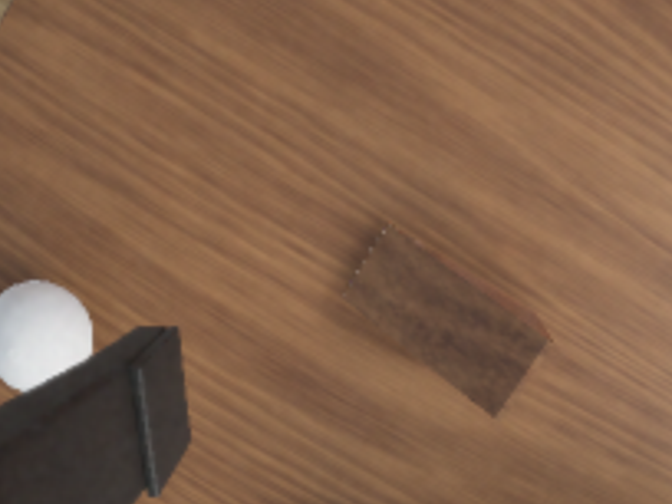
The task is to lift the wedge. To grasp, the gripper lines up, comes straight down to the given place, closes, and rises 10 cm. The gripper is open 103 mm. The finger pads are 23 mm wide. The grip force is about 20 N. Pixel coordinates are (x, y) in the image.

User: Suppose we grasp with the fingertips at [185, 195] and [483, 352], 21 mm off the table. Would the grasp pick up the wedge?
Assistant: No
